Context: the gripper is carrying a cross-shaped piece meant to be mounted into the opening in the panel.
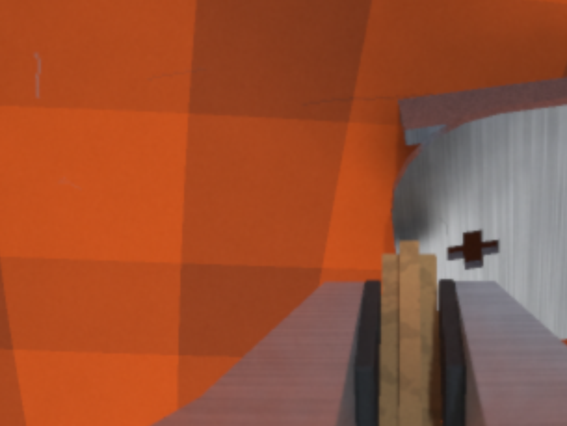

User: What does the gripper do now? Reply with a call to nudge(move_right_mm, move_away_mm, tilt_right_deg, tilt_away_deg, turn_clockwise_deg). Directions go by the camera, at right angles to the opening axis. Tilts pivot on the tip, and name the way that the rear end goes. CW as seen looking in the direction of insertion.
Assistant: nudge(10.7, 4.2, 8, 2, -4)
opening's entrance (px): [473, 250]
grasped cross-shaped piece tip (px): [409, 258]
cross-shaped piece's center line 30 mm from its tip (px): [410, 405]
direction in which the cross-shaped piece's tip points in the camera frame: [-0.02, -0.69, 0.72]
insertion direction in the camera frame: [-0.15, -0.69, 0.70]
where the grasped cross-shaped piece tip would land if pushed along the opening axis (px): [407, 247]
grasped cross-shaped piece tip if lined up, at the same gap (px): [476, 261]
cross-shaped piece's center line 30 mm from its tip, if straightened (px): [438, 405]
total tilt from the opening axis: 8°
